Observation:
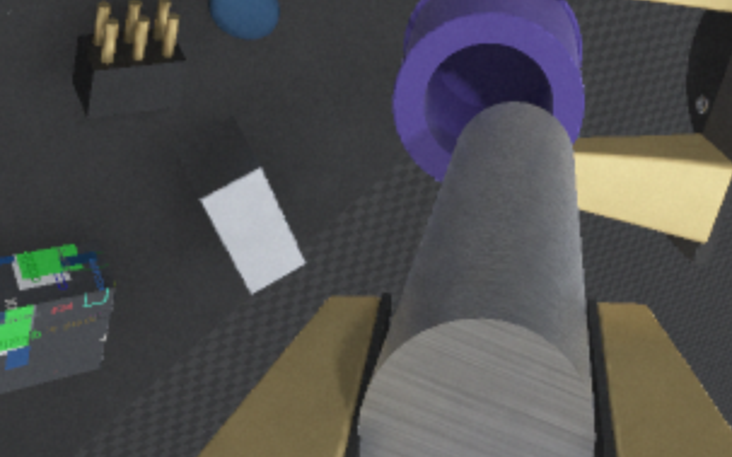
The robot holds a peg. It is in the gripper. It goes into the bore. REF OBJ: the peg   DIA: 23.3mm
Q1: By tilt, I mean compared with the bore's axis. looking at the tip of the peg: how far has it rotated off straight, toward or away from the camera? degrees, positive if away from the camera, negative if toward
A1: +9°
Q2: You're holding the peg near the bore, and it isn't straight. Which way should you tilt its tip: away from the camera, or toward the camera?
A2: toward
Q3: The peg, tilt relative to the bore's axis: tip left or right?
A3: right
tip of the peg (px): (514, 161)
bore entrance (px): (488, 105)
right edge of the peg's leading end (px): (574, 164)
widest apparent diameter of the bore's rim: 130 px
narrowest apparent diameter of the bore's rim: 122 px
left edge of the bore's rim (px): (423, 103)
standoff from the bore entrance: 29.9 mm
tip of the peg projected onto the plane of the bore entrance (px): (514, 105)
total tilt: 9°
